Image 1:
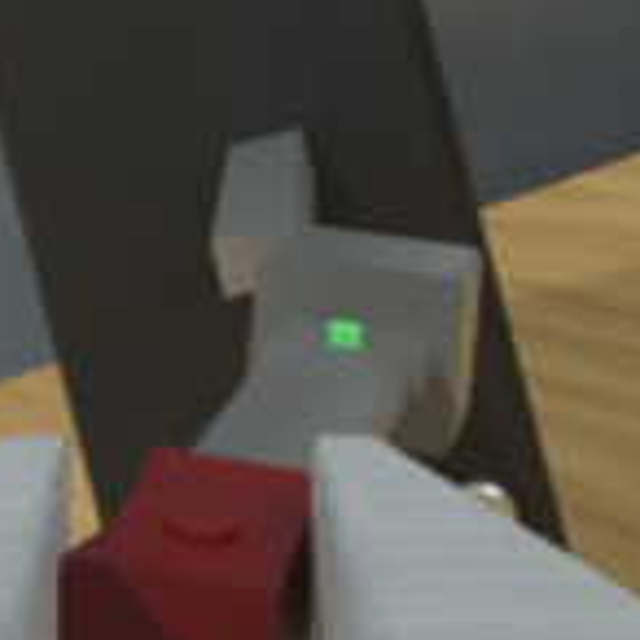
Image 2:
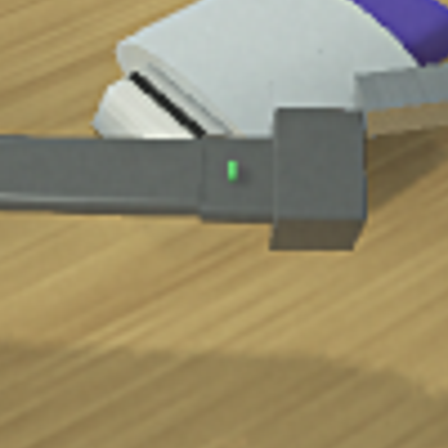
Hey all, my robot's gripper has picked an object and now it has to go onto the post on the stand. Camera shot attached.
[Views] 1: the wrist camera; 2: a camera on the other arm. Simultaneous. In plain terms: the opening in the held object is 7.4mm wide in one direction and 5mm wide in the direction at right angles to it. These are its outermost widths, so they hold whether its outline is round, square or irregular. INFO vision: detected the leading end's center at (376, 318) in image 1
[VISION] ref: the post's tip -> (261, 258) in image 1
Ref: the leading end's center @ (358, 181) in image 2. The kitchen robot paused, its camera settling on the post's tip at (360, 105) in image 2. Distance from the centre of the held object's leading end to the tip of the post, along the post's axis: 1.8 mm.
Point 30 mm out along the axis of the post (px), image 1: (250, 358)
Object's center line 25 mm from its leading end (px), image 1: (322, 400)
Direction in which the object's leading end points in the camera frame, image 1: [0.22, 0.02, 0.98]
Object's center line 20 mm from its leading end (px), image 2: (204, 178)
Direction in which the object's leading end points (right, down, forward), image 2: [1.00, 0.02, 0.06]
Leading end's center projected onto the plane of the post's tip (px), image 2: (371, 179)
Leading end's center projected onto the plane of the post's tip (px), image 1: (375, 312)
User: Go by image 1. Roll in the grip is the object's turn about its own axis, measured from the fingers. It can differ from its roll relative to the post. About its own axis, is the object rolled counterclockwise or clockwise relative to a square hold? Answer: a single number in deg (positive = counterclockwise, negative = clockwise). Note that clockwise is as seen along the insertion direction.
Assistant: -5
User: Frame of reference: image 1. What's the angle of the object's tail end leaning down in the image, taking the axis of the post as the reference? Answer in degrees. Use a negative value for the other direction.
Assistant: -1
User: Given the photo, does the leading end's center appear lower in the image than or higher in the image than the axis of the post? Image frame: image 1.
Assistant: Lower
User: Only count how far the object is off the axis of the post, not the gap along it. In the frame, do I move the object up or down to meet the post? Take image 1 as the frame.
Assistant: up
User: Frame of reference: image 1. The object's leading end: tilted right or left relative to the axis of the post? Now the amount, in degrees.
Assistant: 10 degrees right
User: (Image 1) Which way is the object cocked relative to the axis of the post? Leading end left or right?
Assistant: Right
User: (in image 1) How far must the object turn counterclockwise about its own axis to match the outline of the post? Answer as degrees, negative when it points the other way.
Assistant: 20
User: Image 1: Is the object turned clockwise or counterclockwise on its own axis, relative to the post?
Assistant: Clockwise
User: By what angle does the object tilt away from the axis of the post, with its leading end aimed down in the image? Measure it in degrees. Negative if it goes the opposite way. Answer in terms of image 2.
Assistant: 9
